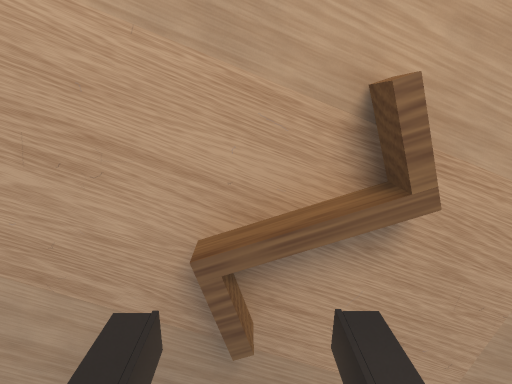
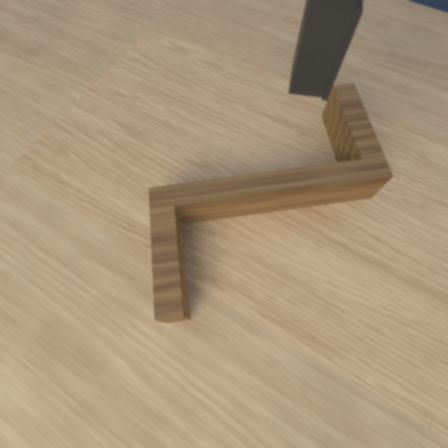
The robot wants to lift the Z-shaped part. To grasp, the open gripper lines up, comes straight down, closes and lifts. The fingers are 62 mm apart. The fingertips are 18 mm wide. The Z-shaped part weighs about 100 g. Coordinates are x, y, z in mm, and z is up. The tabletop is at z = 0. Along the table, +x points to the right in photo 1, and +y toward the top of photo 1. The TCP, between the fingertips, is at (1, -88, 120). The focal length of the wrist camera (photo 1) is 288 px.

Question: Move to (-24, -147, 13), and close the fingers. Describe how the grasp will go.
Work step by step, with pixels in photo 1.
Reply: Open fingertips: (176, 289) and (257, 289)
Their height above the table: 13 mm
Way in: clear.
The fingers overlap it by 21 mm from their tips.
Width at the pads: 22 mm
Once gripped, the pads press on it head-on.
Weight: about 100 g
Center of mass: (308, 226), 83 mm horizontally from the middle of where it's gripped
The pads can hold that.
Answer: It's held firmly, and lifts cleanly.
